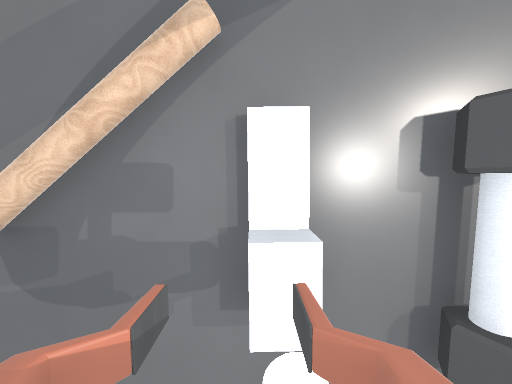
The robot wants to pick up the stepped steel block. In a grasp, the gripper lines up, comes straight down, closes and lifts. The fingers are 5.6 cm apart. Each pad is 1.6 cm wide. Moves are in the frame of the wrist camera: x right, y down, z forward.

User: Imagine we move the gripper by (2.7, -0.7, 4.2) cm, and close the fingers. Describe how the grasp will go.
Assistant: It's held firmly, and lifts cleanly.

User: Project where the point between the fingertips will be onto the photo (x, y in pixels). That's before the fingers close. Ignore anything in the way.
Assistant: (280, 257)

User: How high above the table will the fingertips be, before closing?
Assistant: 2.5 cm

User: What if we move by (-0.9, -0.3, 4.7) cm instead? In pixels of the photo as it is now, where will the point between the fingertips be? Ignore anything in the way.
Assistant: (225, 262)

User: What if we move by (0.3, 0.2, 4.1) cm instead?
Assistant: (243, 272)
